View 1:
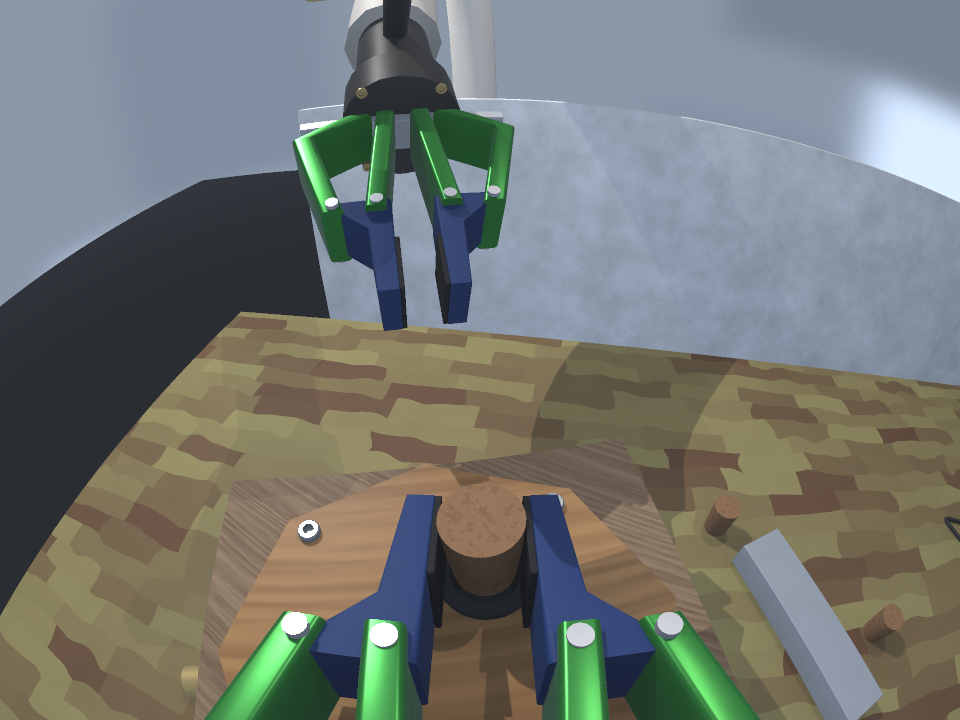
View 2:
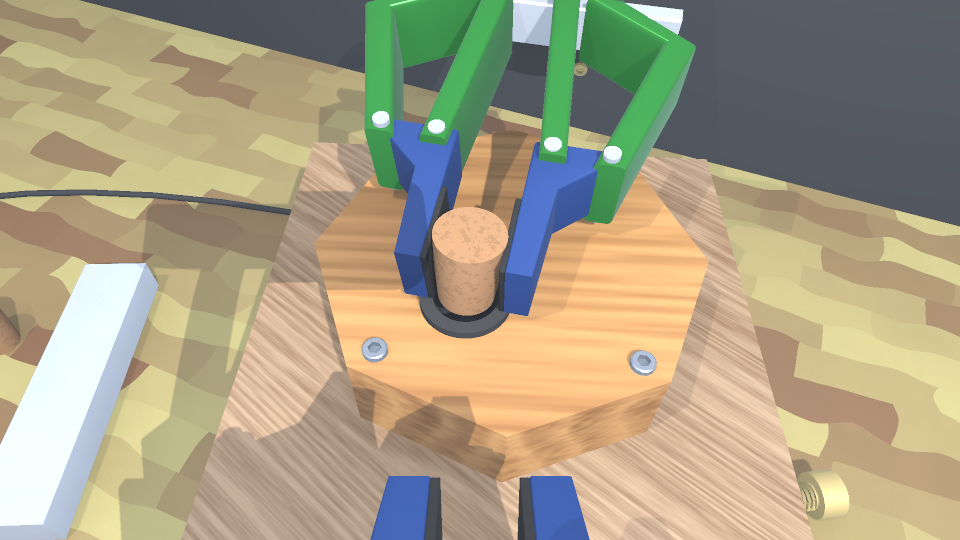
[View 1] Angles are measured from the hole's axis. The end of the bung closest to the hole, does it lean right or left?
It leans right.

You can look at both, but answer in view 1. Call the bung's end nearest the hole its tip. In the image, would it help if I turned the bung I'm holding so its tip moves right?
No

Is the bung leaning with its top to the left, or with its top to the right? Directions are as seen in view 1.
Top to the left
